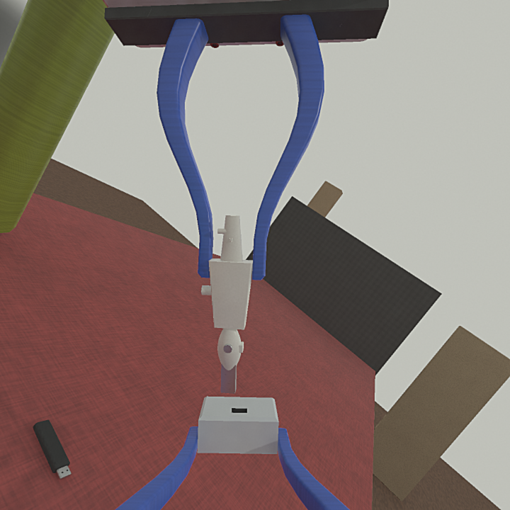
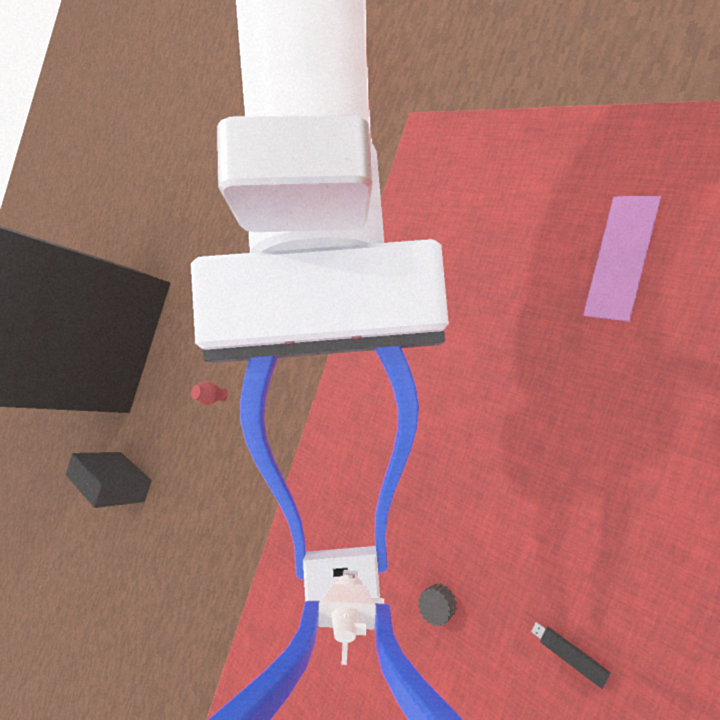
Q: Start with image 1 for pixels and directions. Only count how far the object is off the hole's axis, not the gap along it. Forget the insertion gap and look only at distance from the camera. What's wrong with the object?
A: Too close to the camera.
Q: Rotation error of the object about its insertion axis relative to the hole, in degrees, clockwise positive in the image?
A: +7
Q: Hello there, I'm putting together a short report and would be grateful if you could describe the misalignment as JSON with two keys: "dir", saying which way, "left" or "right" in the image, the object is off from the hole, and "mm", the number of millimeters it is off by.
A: {"dir": "left", "mm": 6}
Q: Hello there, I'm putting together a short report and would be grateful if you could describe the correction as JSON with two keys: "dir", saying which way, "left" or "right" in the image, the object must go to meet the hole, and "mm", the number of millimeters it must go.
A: {"dir": "right", "mm": 6}
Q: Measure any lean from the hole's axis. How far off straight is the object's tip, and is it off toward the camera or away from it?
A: 6°, away from the camera
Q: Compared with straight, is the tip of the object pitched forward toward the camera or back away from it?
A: The tip is pitched back away from the camera.
